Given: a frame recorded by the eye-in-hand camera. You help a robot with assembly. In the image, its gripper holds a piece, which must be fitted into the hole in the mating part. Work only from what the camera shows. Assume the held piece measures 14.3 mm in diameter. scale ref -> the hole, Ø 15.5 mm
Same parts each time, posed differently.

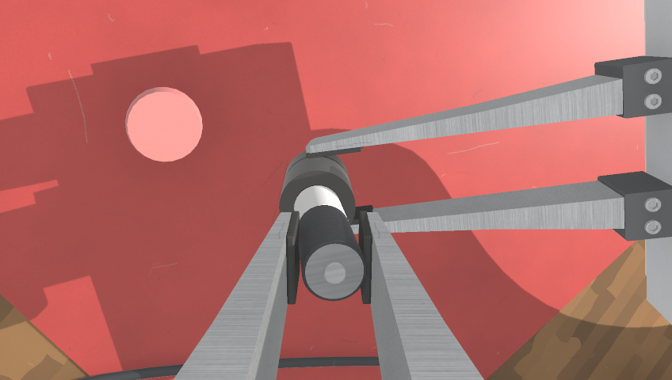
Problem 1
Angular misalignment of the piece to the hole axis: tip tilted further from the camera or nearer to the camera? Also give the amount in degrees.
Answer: 0°

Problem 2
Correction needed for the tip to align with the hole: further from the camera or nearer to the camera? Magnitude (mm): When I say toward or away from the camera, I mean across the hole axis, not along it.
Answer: 2.6 mm further

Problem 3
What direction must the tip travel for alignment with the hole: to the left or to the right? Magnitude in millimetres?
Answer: 0.0 mm

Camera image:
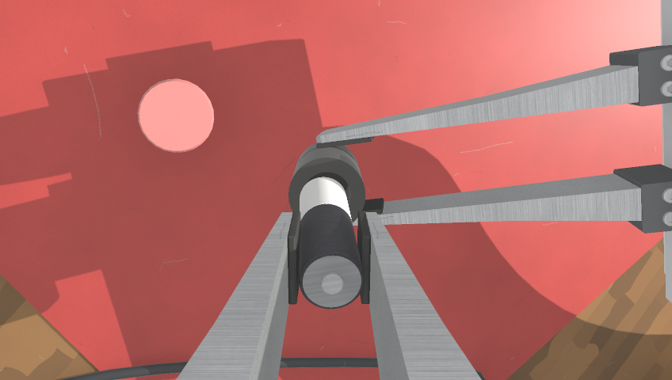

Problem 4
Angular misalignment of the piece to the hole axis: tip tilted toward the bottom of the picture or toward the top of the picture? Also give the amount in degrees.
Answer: 8° up

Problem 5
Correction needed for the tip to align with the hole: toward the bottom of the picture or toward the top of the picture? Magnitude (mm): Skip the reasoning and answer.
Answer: 1.1 mm down

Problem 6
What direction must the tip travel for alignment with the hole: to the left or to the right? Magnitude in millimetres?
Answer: 1.2 mm right

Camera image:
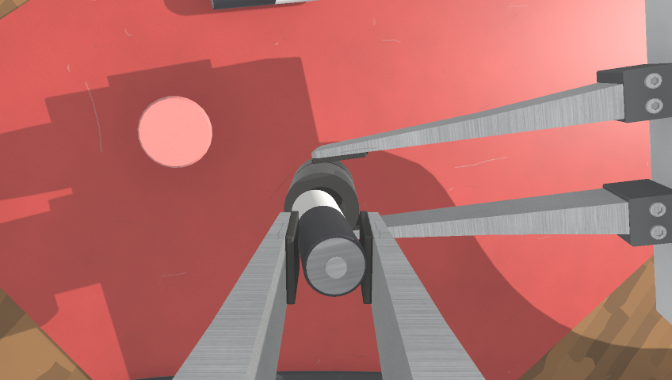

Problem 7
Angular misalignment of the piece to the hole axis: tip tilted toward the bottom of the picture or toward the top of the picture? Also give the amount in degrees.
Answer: 0°

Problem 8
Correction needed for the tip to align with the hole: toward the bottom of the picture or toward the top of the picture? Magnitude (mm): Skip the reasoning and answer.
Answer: 1.9 mm down

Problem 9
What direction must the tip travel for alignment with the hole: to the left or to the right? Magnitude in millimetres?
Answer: 1.9 mm right

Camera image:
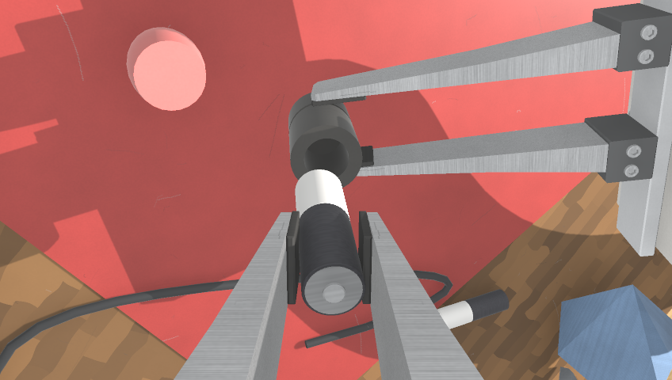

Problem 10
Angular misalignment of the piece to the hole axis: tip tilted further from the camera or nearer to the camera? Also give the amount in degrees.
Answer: 0°

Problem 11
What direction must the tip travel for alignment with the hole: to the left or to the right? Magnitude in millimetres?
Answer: 4.2 mm right

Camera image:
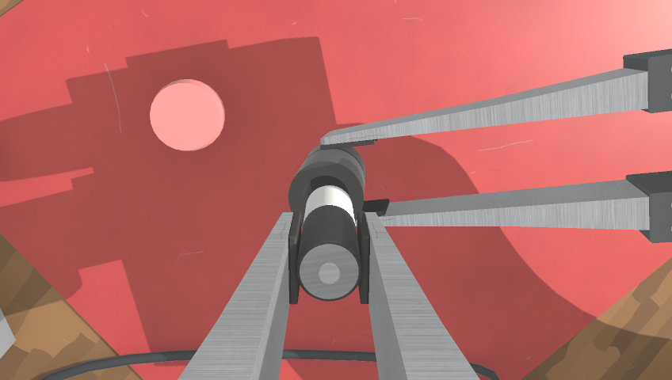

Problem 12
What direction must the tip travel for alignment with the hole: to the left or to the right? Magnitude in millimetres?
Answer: 1.8 mm left
